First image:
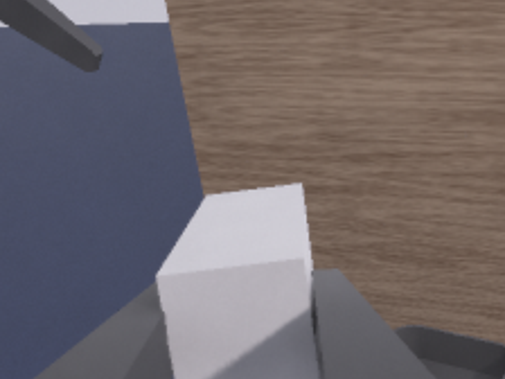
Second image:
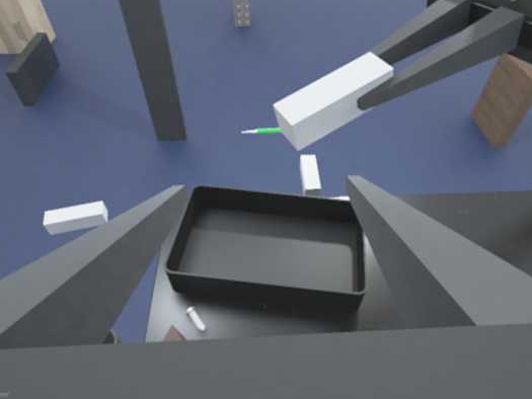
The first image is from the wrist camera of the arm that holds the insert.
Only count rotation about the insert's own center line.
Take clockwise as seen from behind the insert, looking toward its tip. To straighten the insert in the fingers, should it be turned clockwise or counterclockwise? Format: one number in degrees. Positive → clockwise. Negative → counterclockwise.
4
